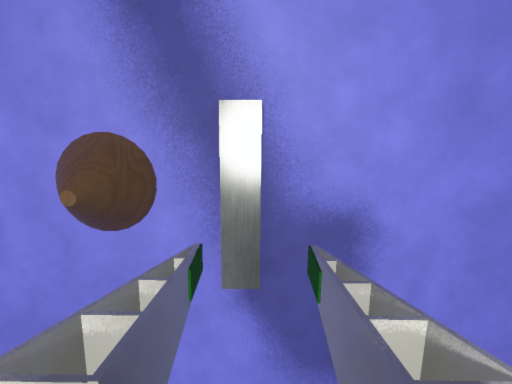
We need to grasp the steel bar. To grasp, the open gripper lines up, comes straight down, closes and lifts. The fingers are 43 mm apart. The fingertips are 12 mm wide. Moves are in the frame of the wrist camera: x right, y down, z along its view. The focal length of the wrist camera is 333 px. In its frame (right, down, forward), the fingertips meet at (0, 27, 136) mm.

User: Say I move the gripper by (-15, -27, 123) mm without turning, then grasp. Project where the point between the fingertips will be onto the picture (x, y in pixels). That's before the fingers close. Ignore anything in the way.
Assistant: (236, 192)

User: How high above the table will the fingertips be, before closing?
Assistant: 9 mm

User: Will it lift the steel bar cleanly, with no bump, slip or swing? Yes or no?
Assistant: Yes
